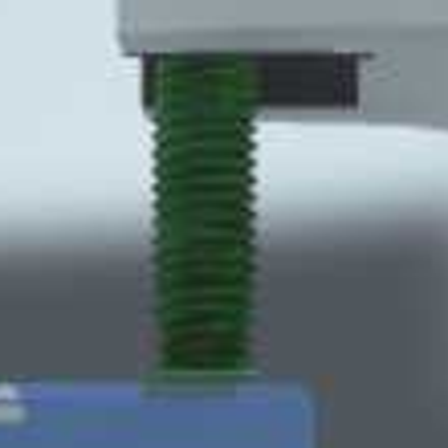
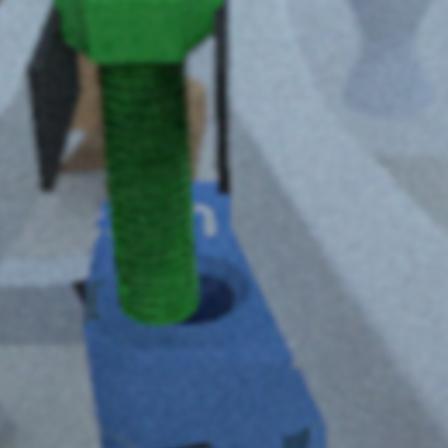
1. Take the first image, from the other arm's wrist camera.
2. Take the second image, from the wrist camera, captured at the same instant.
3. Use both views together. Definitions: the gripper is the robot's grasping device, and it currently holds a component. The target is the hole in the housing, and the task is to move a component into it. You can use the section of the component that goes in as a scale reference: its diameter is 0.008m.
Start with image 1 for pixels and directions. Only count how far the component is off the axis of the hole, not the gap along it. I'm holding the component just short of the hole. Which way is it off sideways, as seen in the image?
Right.
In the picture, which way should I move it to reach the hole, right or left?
left
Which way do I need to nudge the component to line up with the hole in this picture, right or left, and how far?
Left, 2.6 mm
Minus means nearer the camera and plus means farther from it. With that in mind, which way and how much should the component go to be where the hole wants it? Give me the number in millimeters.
+3.2 mm
